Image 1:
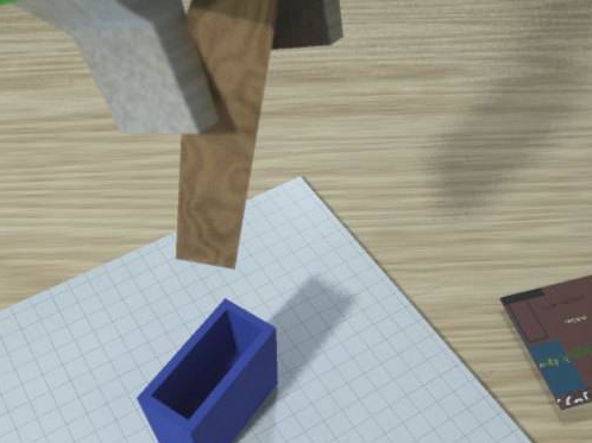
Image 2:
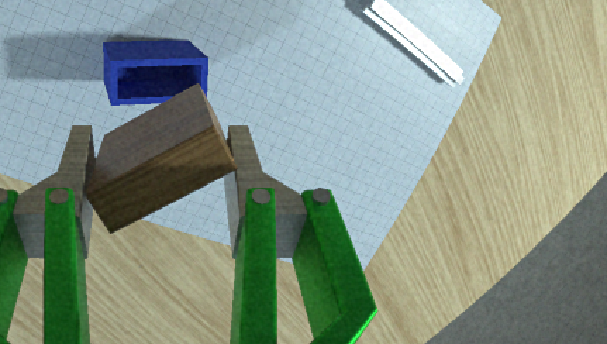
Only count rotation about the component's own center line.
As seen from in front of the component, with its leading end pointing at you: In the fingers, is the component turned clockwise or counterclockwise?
Clockwise
